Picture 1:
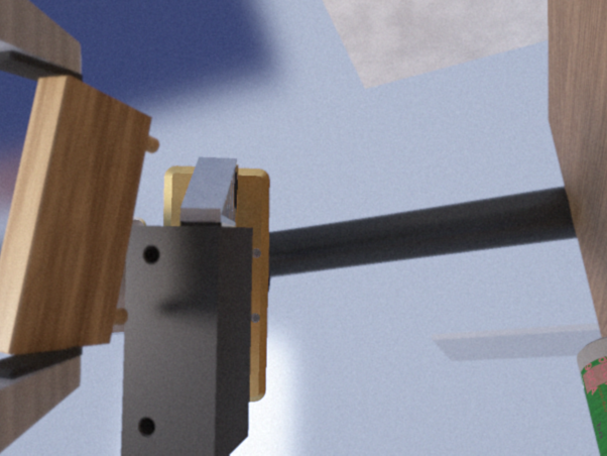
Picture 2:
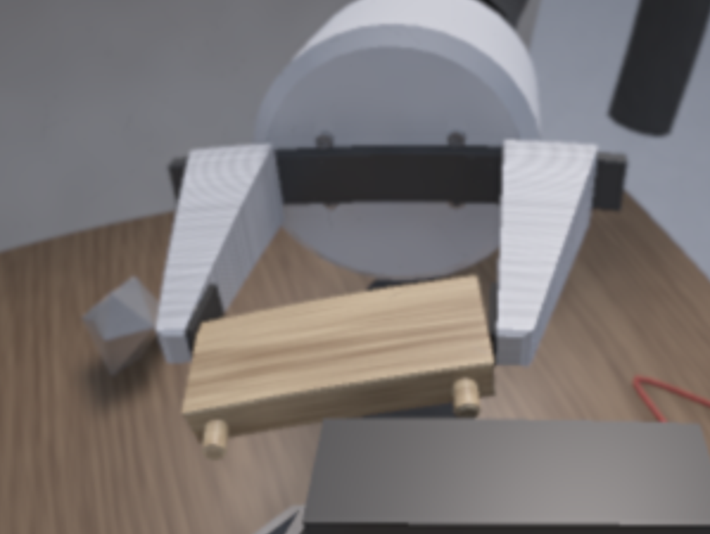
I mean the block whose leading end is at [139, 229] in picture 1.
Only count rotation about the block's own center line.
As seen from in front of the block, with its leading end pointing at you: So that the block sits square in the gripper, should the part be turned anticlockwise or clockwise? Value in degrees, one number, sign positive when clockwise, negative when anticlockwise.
5
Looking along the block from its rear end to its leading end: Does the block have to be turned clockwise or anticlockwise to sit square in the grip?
Anticlockwise
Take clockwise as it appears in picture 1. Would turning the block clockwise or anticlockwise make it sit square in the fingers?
Anticlockwise
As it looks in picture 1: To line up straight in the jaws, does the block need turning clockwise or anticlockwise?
Anticlockwise
